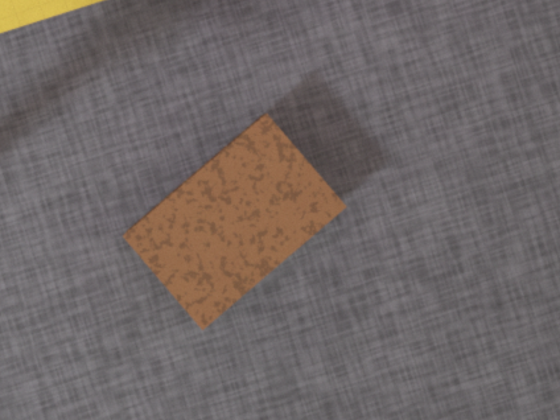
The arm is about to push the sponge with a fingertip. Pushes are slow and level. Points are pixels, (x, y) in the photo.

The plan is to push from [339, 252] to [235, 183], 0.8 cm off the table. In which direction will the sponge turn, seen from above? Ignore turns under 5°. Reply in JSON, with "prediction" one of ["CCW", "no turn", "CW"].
{"prediction": "CCW"}
